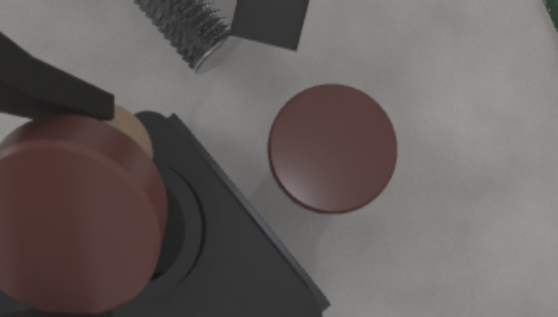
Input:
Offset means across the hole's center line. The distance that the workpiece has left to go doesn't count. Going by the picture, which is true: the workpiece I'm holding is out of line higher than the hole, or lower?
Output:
higher

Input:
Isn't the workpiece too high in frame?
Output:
Yes

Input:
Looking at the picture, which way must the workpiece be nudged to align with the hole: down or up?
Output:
Down

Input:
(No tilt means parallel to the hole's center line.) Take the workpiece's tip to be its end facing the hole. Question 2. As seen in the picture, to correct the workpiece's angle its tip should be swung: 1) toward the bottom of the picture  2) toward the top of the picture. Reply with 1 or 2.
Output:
1

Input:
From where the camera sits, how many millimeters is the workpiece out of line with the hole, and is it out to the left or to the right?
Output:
5 mm, to the left

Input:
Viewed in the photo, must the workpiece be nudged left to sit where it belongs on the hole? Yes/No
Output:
No
